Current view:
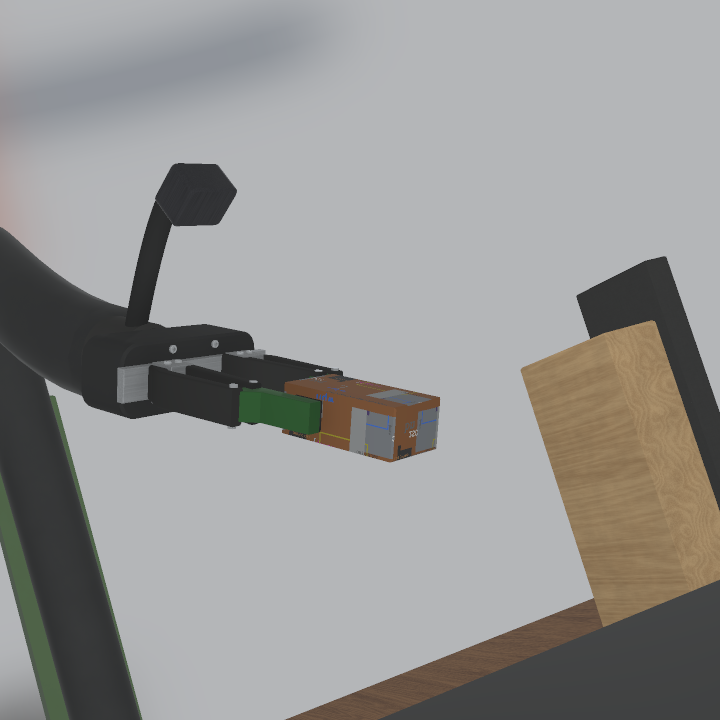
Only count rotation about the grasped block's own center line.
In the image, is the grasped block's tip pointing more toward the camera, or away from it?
Toward
